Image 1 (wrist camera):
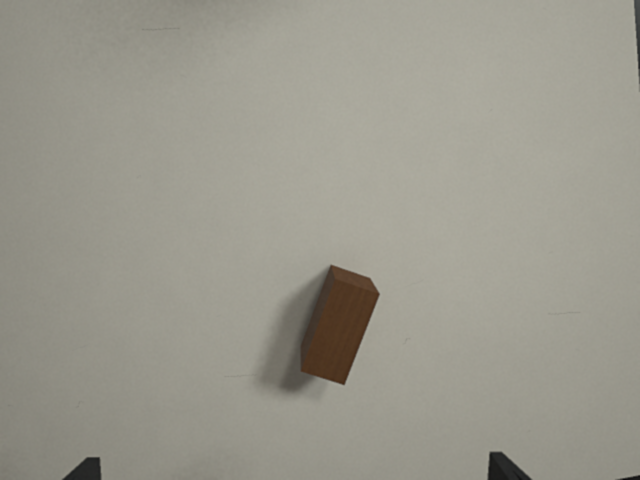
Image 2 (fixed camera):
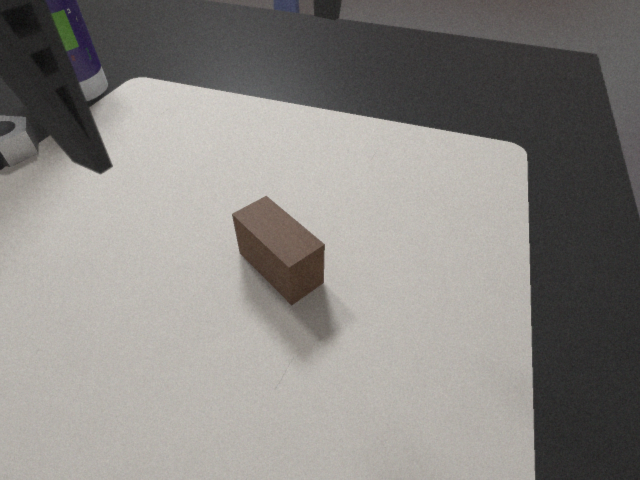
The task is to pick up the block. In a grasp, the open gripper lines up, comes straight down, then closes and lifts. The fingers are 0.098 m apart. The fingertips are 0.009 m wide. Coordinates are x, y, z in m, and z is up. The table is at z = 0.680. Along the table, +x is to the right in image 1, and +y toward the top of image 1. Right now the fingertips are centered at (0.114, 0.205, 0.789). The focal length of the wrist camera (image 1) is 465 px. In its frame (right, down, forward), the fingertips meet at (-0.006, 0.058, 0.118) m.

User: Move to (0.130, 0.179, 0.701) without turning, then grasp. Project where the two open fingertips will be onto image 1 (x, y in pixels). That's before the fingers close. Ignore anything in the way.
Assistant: (226, 395) and (443, 393)

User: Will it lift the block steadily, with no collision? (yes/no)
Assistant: no

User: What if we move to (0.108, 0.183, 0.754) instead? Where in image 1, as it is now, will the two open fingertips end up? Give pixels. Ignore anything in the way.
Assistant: (134, 463) and (426, 459)

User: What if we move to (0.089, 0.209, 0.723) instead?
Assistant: (106, 353) and (359, 352)
